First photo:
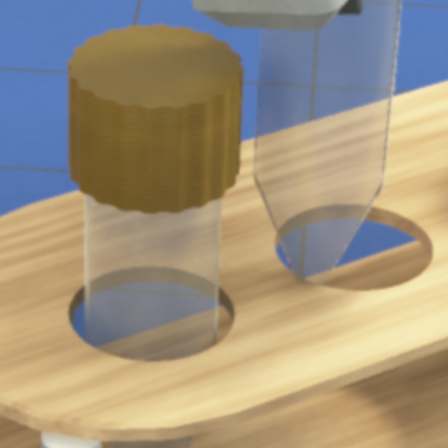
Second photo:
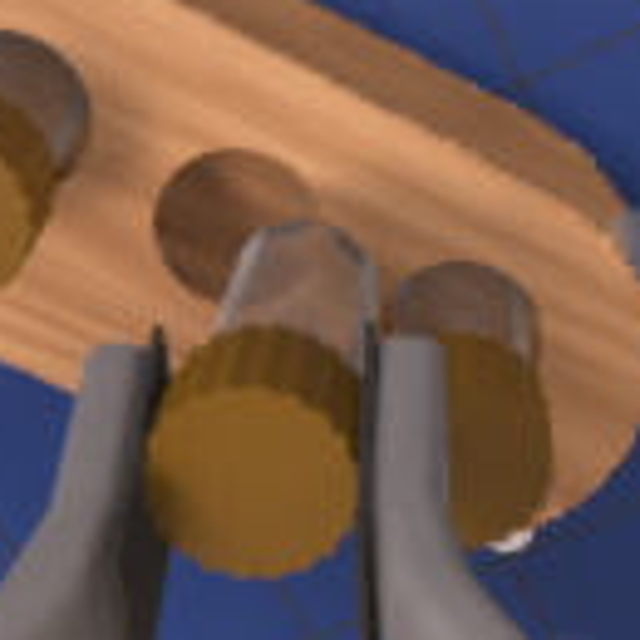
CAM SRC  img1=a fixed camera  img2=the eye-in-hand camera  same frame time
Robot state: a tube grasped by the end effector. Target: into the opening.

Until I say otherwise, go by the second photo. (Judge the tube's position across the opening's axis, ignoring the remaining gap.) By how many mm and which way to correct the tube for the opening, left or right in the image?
7 mm left

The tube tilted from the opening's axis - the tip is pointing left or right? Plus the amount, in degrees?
2° right

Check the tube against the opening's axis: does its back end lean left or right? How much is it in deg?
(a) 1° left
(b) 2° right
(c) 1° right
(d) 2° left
d
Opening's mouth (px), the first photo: (353, 246)
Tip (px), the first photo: (310, 276)
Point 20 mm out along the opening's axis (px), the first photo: (367, 54)
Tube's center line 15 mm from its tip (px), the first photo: (322, 130)
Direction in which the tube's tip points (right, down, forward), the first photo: [-0.03, 0.88, 0.48]
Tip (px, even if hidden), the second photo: (318, 239)
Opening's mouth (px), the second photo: (238, 229)
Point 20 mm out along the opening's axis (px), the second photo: (211, 323)
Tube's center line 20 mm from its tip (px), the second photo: (292, 334)
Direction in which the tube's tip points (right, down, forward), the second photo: [0.02, -0.42, 0.91]
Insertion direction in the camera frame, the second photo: [-0.01, -0.42, 0.91]
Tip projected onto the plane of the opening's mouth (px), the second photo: (318, 238)
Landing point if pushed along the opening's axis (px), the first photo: (310, 278)
